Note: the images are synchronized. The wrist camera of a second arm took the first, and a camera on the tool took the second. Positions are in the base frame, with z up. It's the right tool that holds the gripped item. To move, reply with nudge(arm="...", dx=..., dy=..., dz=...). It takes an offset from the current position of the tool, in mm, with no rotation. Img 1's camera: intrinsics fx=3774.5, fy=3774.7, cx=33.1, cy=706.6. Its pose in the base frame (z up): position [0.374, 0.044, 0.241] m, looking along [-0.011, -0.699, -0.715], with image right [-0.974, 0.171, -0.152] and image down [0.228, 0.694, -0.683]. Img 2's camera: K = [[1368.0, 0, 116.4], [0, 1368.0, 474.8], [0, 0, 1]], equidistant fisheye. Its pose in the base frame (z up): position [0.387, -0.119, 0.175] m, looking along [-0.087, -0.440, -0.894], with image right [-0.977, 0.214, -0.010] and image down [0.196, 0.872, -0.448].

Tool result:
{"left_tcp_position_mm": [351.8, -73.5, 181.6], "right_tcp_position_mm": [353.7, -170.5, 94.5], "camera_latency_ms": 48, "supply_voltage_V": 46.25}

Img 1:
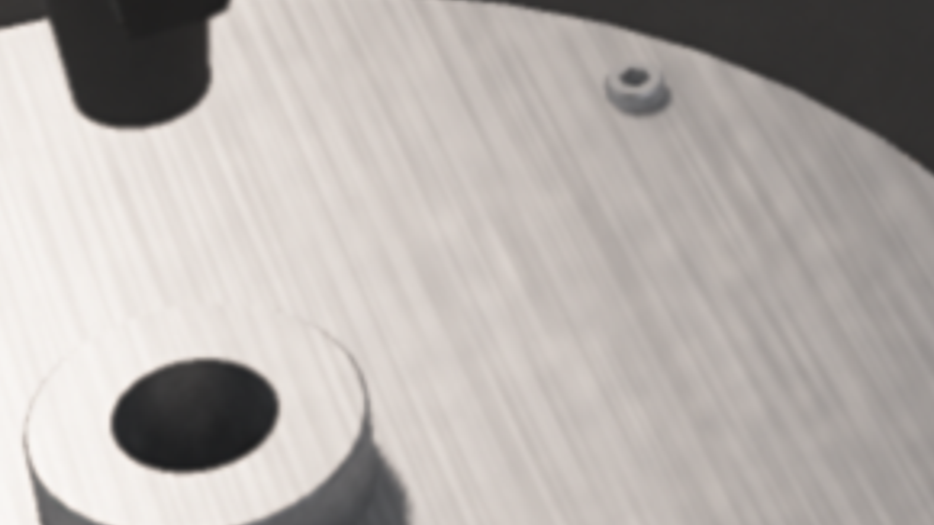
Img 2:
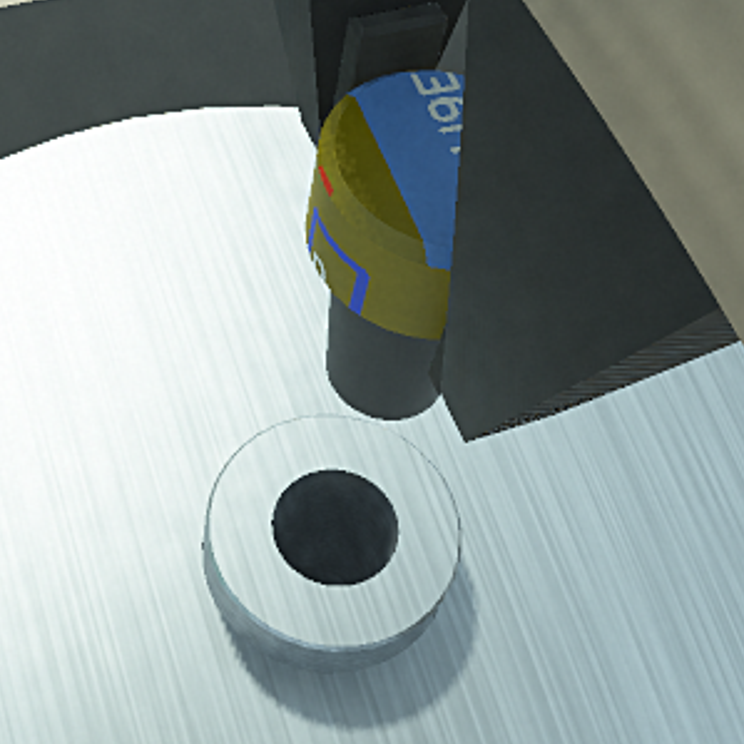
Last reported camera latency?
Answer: 48 ms
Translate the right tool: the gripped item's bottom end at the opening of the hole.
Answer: nudge(arm="right", dx=0.1, dy=0.1, dz=-31.2)
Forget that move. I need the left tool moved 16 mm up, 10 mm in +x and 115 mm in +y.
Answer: nudge(arm="left", dx=10.0, dy=115.0, dz=16.0)
